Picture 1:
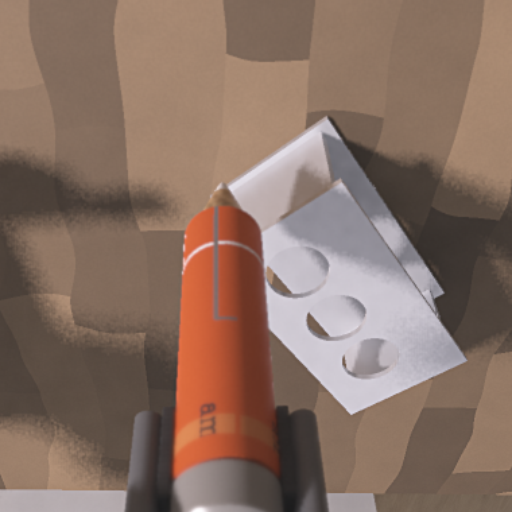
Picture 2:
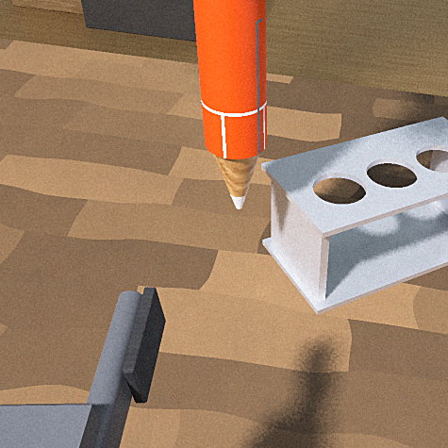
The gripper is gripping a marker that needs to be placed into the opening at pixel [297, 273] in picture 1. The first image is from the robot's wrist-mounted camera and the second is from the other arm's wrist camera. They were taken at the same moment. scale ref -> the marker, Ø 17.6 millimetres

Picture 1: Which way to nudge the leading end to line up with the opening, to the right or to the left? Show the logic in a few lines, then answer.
Leading end at (222, 185), opening at (297, 273)
Gap along the axis ≈ 3.2 mm
Pushed straight in, it lands at (222, 178)
Its miss has a component of 67.4 px to the left
Scale that way ≈ 3.73 px/mm
Offset = 67.4 / 3.73 = 18.1 mm
Answer: right
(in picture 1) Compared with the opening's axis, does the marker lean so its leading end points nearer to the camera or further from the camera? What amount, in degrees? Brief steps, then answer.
If it were straight, the marker would be seen about 31° from end-on
It's seen about 31° from end-on
Its back end leans 31 - 31 = 0°
Answer: 0°
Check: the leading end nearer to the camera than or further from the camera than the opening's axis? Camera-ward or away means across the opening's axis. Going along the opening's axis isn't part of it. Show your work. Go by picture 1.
Picture 1: leading end at (222, 185), opening at (297, 273)
Picture 2: leading end at (239, 207), opening at (339, 188)
Let g be the gap along the axis, d the offset away from picture 1's camera, and s the offset to the right in picture 1
s ≈ -18.1 mm
In picture 1 it looks -24.0 mm out along the axis: 0.61 g + 0.79 d + 0.06 s = -24.0
In picture 2 it looks -8.5 mm out along the axis: 0.82 g + 0.03 d + 0.57 s = -8.5
Solving: g = 3.4 mm, d = -31.6 mm
Answer: nearer
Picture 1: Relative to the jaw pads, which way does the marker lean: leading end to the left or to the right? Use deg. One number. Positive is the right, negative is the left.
0
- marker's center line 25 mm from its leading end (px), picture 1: (223, 244)
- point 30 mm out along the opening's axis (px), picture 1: (306, 345)
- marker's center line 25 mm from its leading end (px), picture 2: (235, 136)
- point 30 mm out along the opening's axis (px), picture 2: (346, 107)
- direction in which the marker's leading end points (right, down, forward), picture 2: [-0.07, 0.73, 0.68]
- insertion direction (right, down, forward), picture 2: [-0.07, 0.73, 0.68]
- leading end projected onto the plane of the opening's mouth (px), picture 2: (239, 215)
